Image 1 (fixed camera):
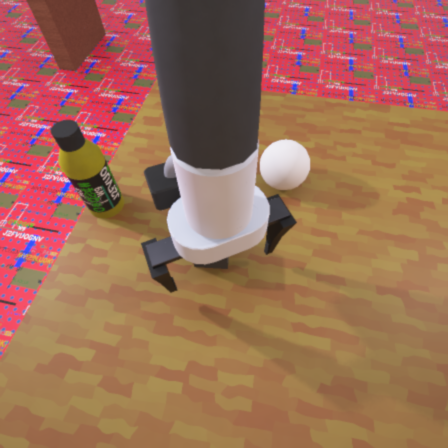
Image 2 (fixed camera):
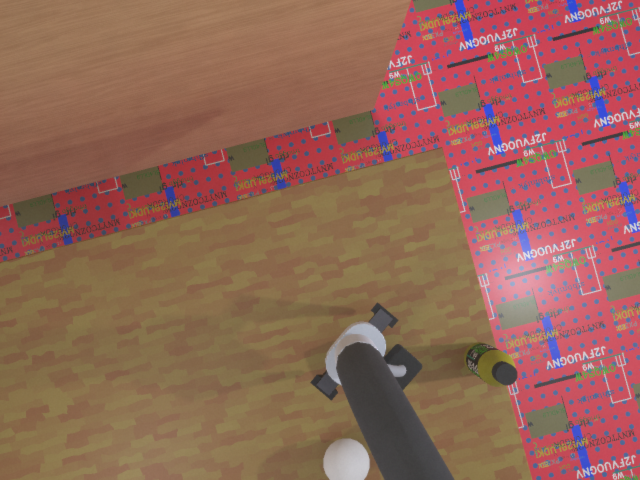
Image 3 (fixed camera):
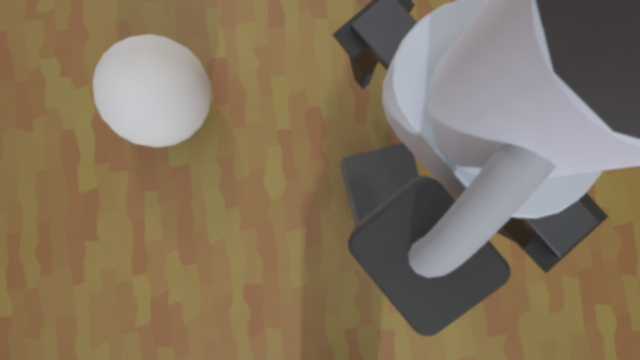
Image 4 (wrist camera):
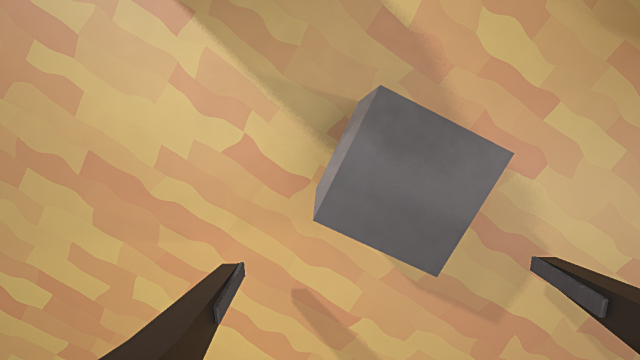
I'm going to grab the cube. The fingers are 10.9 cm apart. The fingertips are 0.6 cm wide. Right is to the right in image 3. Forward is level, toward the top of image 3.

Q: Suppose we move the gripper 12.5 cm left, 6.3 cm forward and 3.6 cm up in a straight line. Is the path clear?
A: No.
